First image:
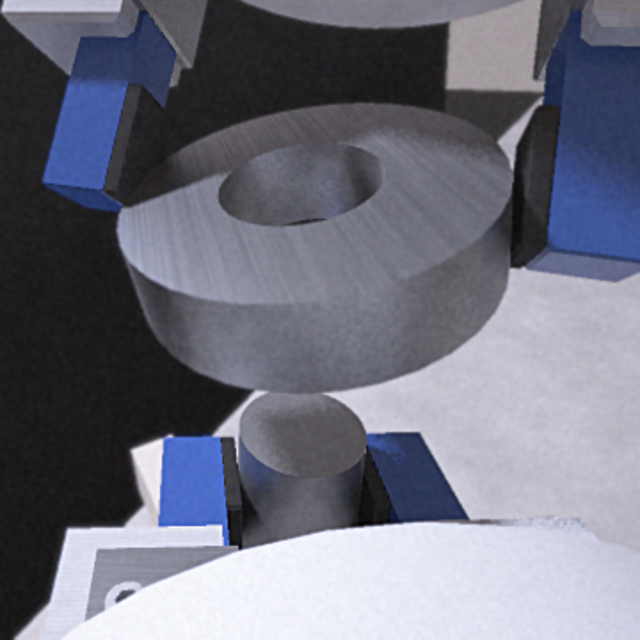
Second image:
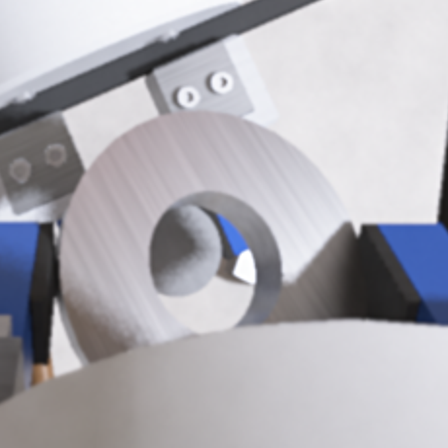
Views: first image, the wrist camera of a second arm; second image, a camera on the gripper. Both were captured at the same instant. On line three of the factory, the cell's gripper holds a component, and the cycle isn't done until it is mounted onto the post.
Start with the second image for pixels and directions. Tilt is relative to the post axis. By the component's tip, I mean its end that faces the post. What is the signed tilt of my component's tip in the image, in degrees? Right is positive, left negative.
-8.5°

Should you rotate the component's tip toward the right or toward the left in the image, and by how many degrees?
Toward the right, 8.5°

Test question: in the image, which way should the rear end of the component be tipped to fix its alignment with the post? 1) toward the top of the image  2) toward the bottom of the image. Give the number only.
2

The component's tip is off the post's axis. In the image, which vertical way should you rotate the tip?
Up

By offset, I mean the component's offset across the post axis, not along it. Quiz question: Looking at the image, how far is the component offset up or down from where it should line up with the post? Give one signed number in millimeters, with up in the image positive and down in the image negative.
-0.7 mm
